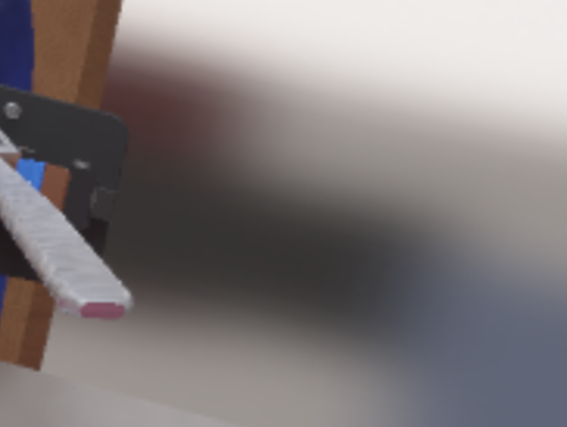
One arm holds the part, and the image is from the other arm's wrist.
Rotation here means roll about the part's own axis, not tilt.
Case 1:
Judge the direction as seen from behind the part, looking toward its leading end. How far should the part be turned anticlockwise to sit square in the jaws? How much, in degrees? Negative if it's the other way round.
10
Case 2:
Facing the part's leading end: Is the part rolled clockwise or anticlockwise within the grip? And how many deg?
Anticlockwise, 10 deg
